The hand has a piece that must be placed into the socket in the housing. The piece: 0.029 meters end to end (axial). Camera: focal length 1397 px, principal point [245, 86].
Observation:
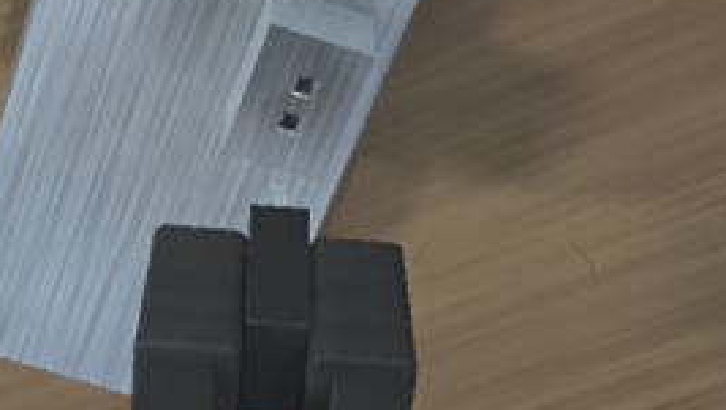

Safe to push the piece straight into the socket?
No. Roll the piece 15 degrees clockwise, as seen from its tail end. Shift the piece 0.21 cm right and 0.56 cm closer to the camera. Then guide it straight in.
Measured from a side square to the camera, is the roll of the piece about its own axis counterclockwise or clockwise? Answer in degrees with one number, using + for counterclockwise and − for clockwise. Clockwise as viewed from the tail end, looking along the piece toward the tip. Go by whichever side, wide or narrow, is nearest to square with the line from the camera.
-3
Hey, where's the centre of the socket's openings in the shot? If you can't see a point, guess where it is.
[297, 105]
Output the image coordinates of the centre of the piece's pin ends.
[277, 208]
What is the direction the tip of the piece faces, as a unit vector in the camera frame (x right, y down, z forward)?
[0.04, -0.45, 0.89]
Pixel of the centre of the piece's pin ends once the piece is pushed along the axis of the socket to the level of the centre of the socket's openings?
[279, 146]
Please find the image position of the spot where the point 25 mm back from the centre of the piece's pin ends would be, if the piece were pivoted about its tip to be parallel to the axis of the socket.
[273, 347]
